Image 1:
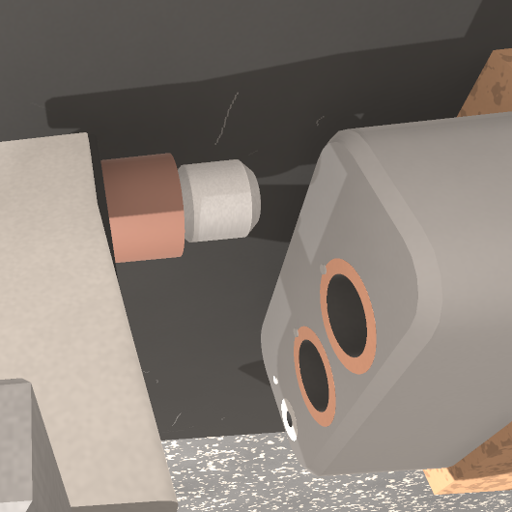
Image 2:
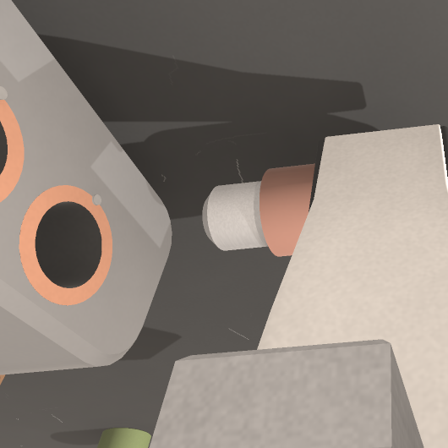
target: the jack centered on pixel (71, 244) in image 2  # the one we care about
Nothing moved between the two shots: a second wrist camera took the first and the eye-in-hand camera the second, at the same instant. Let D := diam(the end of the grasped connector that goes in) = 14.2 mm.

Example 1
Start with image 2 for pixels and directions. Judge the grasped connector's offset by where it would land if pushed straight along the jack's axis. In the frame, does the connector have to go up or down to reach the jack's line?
It has to go down in the frame.
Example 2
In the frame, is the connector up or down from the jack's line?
It's up from the line in the frame.
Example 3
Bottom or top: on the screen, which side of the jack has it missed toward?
top
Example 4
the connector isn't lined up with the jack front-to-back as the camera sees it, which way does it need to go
forward, toward the camera
